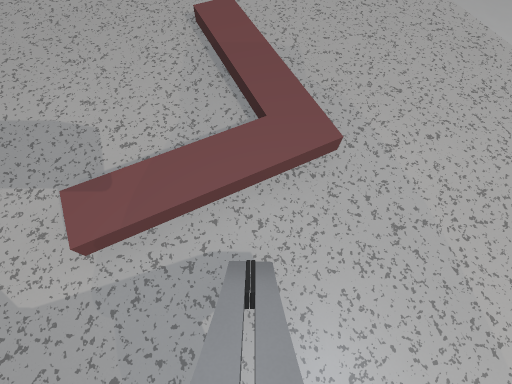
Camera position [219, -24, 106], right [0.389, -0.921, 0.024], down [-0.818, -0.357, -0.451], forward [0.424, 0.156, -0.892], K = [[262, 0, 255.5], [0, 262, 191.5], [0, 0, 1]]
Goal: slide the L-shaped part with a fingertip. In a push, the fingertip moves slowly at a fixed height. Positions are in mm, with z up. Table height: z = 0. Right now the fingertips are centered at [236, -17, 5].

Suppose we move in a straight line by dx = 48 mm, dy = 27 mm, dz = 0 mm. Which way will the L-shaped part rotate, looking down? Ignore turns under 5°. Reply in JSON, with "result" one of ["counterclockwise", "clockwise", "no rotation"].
{"result": "no rotation"}

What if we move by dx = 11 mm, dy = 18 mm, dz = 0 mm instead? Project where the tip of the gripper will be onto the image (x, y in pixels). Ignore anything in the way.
[220, 222]

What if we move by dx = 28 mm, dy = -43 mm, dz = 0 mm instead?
[378, 244]
